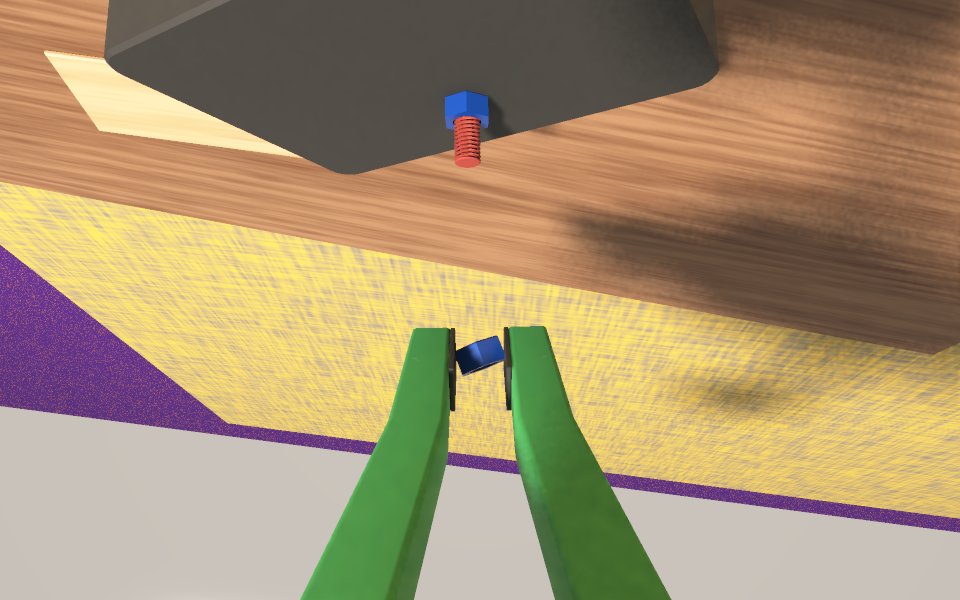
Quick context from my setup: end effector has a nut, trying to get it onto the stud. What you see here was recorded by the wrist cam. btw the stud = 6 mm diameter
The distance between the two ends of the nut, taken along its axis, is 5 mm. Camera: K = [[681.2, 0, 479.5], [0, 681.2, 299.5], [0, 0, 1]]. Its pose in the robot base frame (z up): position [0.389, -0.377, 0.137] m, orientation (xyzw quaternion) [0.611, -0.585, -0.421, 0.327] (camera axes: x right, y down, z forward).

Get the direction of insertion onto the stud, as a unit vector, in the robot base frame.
[0.27, 0.13, -0.95]

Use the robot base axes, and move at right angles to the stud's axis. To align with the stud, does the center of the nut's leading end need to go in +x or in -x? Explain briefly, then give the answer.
Move right ≈ -1.1 mm, along [-0.04, -0.99, -0.15]
Move away from the camera ≈ 2.2 mm, along [-0.96, 0.08, -0.26]
x: -1.1 × -0.04 + 2.2 × -0.96 = -2.1 mm
=> -x

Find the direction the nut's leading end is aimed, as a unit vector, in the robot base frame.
[0.27, 0.47, -0.84]

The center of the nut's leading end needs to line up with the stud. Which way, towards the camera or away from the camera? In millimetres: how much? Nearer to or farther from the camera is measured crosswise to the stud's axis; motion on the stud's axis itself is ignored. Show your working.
Leading end at x=475, y=344, stud at x=467, y=163
Gap along the axis ≈ 41.0 mm
Pushed straight on, it lands at x=472, y=159
Its miss has a component of 3.9 px towards the camera
Scale that way ≈ 1.74 px/mm
Offset = 3.9 / 1.74 = 2.2 mm
=> 2.2 mm away

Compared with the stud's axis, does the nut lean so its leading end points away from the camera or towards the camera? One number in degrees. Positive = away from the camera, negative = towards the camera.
0

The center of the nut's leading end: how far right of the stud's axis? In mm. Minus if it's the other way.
+1.1

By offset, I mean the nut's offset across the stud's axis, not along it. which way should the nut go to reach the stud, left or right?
left
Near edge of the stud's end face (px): x=467, y=158
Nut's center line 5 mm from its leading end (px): x=484, y=366
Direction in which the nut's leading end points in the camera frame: [-0.36, -0.92, 0.17]
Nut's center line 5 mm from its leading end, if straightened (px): x=475, y=368
